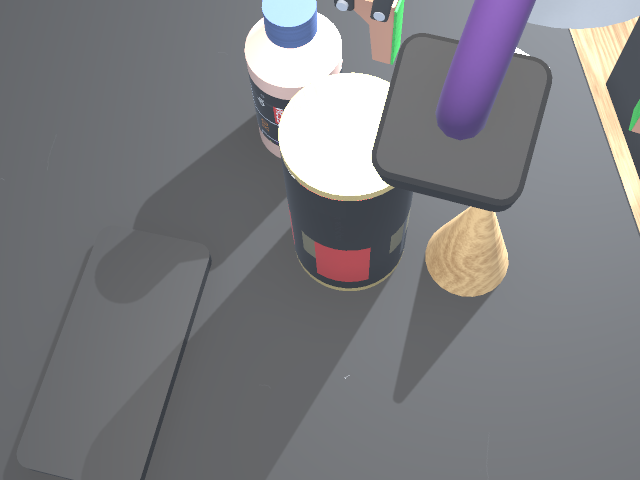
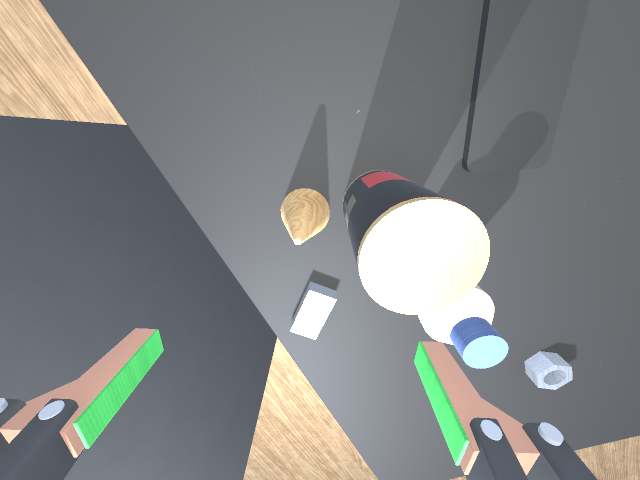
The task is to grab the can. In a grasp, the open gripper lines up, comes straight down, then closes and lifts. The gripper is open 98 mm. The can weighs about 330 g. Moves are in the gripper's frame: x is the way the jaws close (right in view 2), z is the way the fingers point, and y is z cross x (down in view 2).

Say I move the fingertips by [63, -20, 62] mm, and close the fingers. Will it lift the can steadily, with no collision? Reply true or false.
true

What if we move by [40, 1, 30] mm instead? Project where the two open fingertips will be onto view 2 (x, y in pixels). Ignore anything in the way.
[279, 300] and [475, 308]

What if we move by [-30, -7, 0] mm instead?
[77, 321] and [339, 333]

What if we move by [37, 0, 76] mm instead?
[286, 257] and [432, 263]

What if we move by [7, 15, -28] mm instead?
[136, 451] and [460, 465]

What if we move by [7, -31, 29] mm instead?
[203, 237] and [423, 247]

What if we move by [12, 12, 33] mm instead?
[228, 312] and [413, 320]

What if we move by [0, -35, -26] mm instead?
[65, 308] and [481, 327]

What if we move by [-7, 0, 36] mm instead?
[190, 287] and [378, 295]
